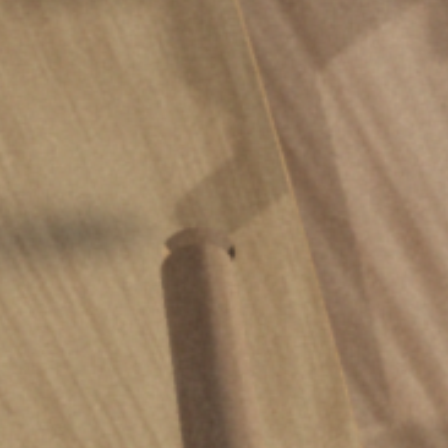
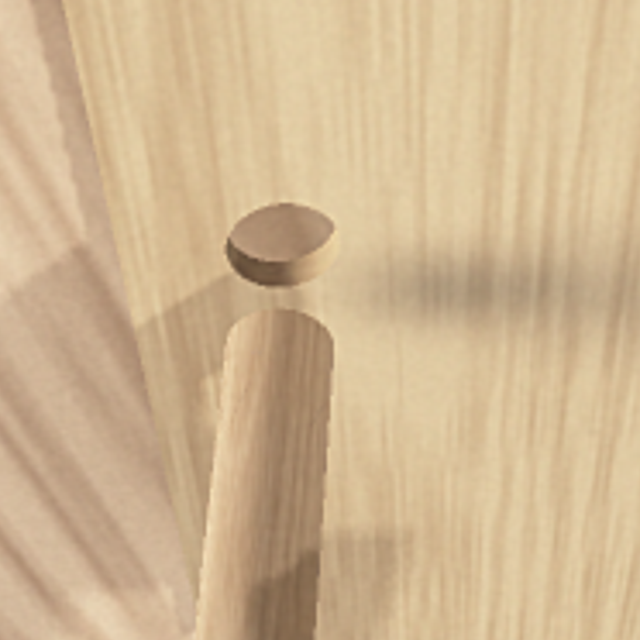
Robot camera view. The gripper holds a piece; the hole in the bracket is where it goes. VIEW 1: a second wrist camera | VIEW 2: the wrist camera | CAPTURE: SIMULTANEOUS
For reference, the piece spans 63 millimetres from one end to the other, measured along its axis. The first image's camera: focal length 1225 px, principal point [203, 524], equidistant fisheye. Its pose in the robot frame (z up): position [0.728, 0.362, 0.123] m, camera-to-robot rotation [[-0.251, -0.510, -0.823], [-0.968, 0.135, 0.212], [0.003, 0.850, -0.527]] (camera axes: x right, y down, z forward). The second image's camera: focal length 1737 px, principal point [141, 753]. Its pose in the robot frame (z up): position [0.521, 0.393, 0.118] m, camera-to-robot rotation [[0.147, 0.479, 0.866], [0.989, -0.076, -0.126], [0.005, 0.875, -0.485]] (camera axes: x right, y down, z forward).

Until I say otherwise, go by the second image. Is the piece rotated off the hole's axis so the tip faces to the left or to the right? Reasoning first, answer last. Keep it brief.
Tip at [280, 347]
20 mm back along its center line: [262, 548]
If it were straight, that would be at [292, 553]
The difference has a component of 29.0 px to the left
At about 13.55 px/mm, that's 29.0 / 13.55 = 2.1 mm
Its tail end leans asin(2.1 / 20) = 6° that way, so its tip points to the right
Answer: Right

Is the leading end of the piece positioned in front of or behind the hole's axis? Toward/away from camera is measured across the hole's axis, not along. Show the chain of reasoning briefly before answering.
The second image: tip at [280, 347], hole at [282, 246]
The first image: tip at [196, 268], hole at [198, 252]
Let g be the gap along the axis, d the offset away from the second image's camera, and s the offset to the right in the second image
s ≈ -0.7 mm
In the second image it looks 7.7 mm out along the axis: 0.71 g + 0.71 d = 7.7
In the first image it looks 1.9 mm out along the axis: 0.71 g - 0.68 d + 0.15 s = 1.9
Solving: g = 6.7 mm, d = 4.1 mm
Answer: Behind

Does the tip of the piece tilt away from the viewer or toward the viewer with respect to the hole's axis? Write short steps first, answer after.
If it were straight, the piece would be seen about 48° from end-on
It's seen about 46° from end-on
Its tail end leans 48 - 46 = 2° toward the viewer, so its tip points away from the viewer
Answer: Away

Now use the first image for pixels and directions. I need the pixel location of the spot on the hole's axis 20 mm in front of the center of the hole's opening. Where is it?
[198, 378]

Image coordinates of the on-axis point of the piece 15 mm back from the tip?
[211, 367]

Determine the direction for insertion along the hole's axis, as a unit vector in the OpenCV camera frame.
[0.00, -0.85, 0.53]

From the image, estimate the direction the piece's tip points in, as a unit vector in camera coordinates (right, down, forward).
[-0.11, -0.85, 0.52]

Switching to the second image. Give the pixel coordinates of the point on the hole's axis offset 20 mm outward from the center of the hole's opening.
[294, 445]

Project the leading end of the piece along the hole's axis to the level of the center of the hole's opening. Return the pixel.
[276, 284]

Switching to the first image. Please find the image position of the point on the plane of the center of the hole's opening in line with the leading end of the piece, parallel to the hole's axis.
[196, 229]

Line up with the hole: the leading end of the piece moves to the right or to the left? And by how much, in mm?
0.3 mm right
